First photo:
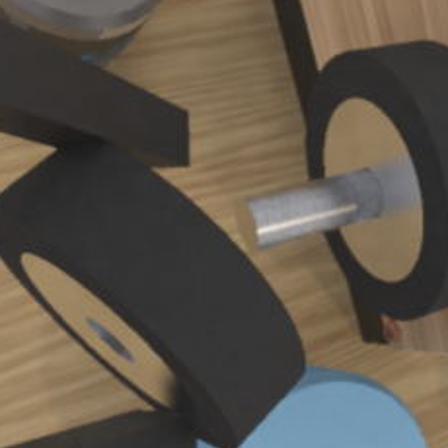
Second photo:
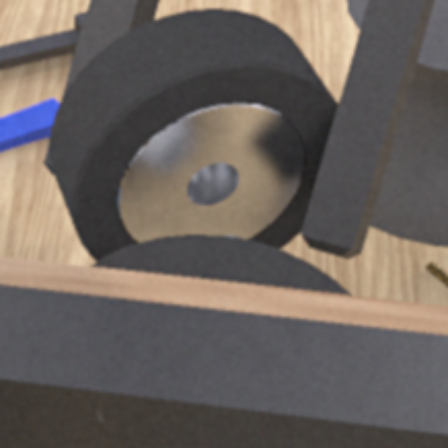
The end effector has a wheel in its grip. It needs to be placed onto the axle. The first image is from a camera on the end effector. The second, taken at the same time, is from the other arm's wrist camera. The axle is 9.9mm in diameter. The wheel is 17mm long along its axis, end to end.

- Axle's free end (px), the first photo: (246, 224)
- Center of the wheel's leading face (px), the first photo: (187, 269)
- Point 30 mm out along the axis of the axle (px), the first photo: (76, 267)
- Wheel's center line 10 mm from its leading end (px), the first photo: (144, 309)
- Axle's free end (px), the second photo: (230, 257)
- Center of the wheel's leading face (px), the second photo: (213, 184)
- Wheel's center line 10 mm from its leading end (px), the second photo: (195, 150)
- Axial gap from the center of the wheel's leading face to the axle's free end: 14.1 mm
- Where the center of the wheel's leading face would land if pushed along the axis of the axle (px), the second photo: (204, 232)
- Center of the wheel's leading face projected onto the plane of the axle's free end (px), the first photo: (263, 249)

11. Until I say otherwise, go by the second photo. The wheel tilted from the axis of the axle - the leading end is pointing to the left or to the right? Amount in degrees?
26 deg right

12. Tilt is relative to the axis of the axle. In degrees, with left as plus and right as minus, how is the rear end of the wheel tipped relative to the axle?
+26°

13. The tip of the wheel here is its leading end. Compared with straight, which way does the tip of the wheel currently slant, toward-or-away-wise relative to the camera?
Away from the camera

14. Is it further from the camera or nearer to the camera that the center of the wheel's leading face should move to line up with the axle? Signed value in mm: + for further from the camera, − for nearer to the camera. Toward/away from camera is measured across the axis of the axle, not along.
4.5

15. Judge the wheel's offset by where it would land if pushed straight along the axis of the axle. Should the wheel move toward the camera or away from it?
away

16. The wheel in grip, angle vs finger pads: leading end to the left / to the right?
Right
